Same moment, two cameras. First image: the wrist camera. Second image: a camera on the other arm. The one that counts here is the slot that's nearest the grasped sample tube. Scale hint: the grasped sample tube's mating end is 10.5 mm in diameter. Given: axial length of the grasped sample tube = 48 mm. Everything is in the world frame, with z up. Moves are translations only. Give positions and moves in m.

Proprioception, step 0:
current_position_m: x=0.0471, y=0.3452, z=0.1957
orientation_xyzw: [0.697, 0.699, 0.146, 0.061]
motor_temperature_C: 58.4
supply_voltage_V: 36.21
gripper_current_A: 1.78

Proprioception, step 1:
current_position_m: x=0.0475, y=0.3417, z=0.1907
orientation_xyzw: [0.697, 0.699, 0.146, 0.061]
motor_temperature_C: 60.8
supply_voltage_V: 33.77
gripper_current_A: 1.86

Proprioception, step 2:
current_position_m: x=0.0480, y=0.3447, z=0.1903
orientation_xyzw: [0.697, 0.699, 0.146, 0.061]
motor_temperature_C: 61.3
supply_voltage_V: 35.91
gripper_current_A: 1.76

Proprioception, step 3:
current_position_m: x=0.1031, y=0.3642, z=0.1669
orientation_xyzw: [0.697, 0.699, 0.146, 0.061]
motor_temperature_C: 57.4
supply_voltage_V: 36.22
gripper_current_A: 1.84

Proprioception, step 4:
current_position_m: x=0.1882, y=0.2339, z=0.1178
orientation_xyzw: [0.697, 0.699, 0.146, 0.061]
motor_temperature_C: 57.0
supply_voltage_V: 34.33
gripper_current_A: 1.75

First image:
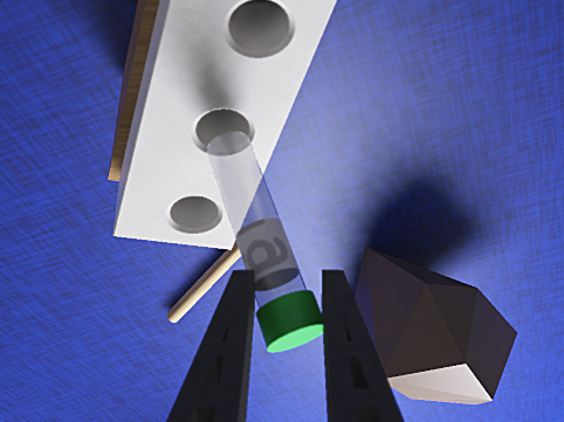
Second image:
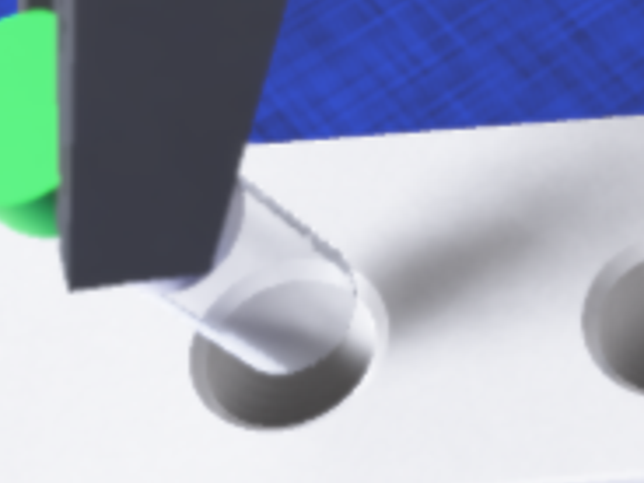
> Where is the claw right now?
x=0.1882, y=0.2339, z=0.1178

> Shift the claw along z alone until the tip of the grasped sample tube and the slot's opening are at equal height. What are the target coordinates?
x=0.1882, y=0.2339, z=0.1126

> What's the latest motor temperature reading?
57.0 C

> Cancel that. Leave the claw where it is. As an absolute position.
x=0.1882, y=0.2339, z=0.1178
